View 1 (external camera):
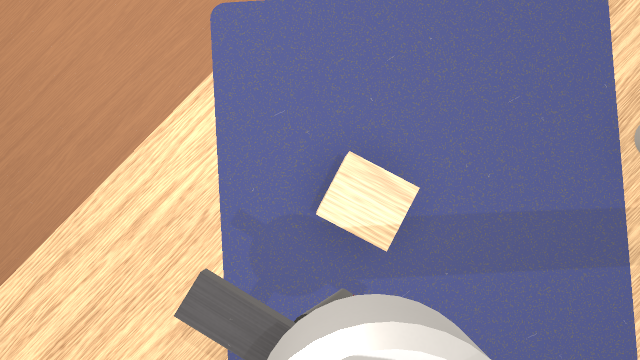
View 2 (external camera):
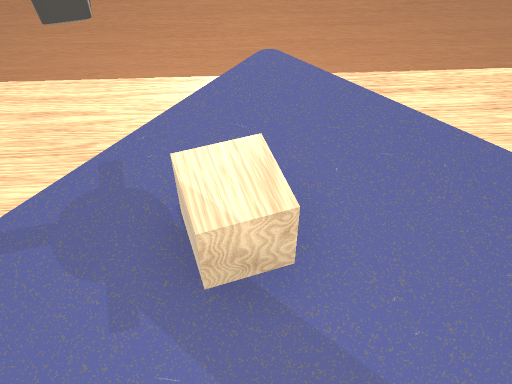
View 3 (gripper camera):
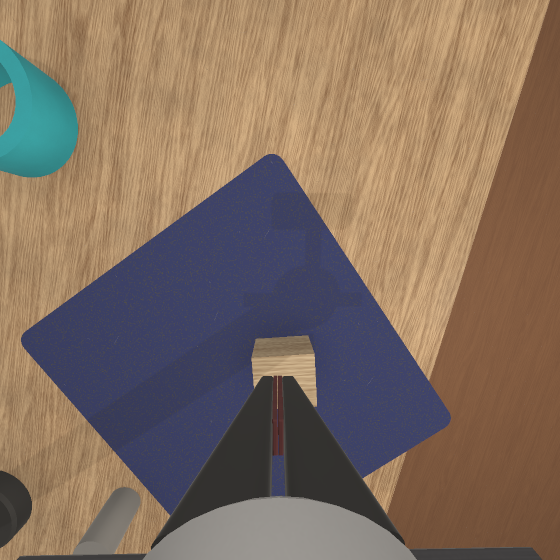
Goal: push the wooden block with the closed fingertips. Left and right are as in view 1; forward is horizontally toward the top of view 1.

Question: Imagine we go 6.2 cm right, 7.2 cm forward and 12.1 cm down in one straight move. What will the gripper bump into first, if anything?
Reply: The wooden block
